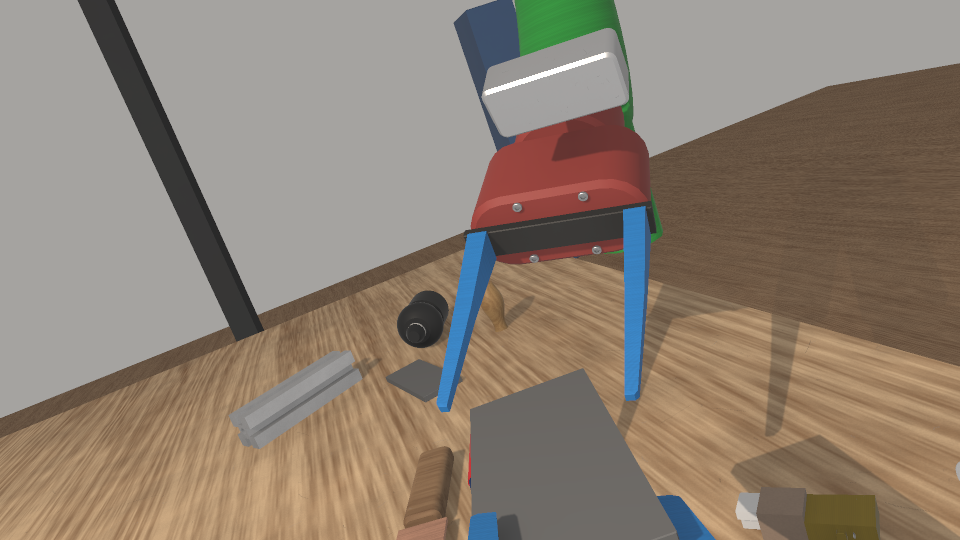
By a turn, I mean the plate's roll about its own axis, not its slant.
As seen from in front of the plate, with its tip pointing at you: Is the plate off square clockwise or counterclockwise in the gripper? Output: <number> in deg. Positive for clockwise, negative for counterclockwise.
15
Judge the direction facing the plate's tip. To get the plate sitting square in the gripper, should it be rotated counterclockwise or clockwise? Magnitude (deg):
counterclockwise, 15 degrees
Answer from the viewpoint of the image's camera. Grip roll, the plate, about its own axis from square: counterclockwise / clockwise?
counterclockwise
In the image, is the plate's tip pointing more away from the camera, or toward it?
away
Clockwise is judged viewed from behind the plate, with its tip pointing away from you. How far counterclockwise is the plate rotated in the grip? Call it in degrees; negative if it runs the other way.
15
